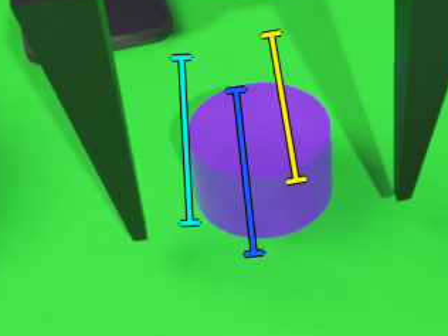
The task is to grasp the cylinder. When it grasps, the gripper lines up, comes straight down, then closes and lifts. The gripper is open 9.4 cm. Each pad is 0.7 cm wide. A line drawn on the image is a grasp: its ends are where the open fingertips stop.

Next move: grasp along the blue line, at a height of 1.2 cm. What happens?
It's held firmly, and lifts cleanly.
